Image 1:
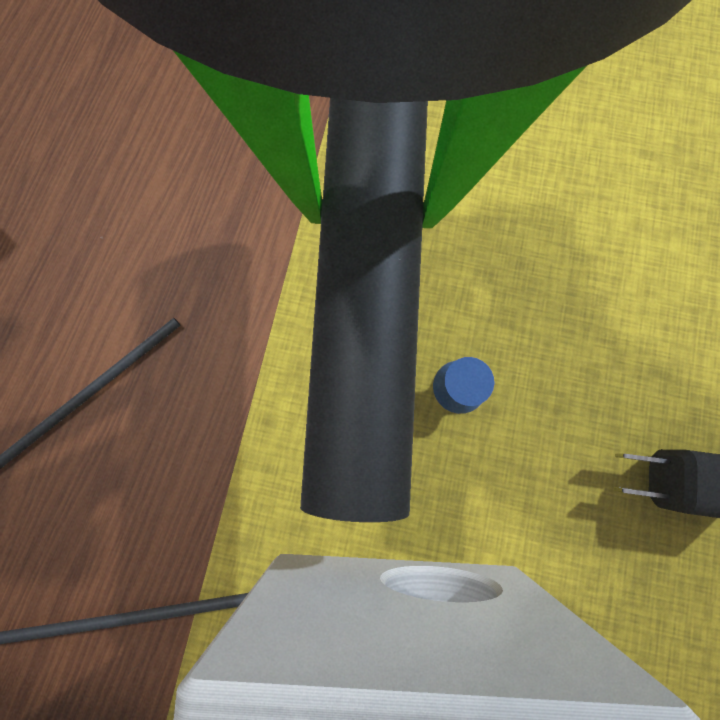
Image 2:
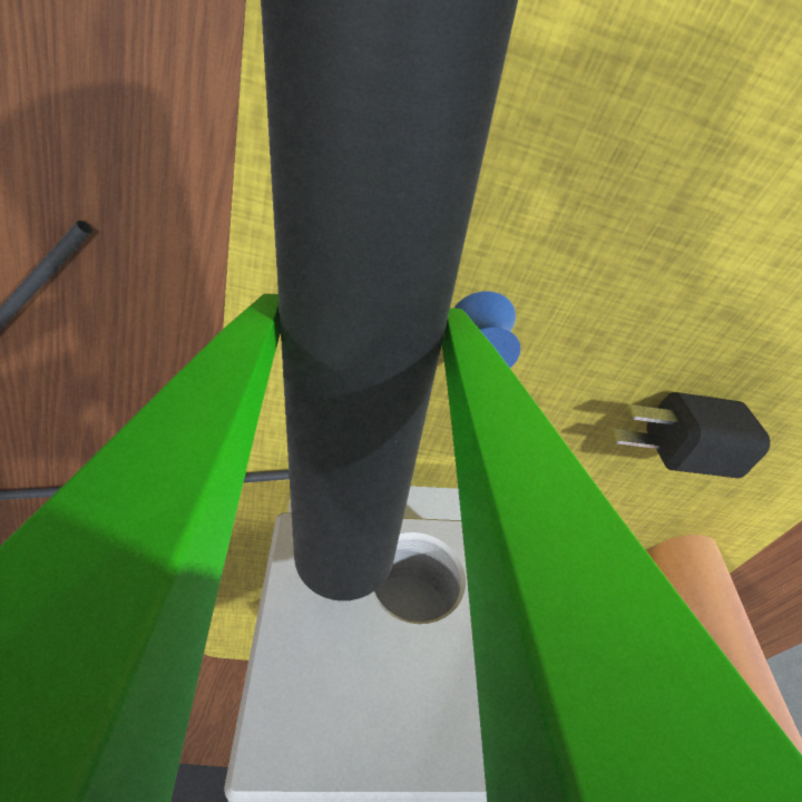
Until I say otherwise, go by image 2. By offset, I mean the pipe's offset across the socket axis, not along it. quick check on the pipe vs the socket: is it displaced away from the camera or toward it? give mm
toward the camera, 7 mm
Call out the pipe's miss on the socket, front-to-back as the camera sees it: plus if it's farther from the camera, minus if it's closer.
-7 mm
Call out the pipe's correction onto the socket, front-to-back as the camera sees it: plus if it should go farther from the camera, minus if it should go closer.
+7 mm
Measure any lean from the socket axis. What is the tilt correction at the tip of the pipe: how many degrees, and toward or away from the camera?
3° toward the camera
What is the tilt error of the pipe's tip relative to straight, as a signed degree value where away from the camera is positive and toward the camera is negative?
+3°
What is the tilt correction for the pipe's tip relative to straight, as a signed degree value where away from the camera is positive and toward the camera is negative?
-3°
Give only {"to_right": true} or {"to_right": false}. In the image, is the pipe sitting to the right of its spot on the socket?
{"to_right": false}
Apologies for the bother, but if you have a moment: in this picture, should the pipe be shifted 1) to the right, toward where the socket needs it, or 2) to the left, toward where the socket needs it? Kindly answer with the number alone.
1
